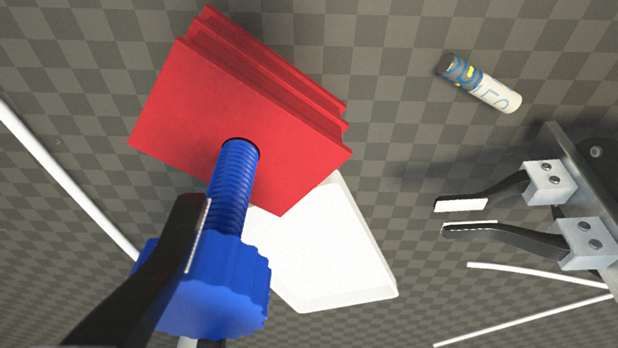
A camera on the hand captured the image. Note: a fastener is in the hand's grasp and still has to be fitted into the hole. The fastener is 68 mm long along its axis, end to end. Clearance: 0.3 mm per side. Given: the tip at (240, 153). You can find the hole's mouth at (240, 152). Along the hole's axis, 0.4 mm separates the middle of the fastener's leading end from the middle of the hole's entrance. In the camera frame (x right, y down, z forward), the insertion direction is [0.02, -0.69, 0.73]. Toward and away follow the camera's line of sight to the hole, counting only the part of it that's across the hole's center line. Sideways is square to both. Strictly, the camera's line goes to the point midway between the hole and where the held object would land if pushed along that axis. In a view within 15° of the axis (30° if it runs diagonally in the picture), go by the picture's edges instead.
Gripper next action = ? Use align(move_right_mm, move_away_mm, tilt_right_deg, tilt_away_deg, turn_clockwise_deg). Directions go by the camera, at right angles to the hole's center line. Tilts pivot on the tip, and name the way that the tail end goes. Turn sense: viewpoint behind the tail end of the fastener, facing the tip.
align(0.2, -0.1, 0, 0, 0)
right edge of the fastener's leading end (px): (256, 158)
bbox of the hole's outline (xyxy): [220, 137, 260, 167]
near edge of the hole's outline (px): (244, 138)
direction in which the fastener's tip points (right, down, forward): [0.02, -0.69, 0.73]
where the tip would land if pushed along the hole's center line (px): (240, 152)
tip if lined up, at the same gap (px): (240, 153)
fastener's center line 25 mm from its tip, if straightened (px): (227, 196)
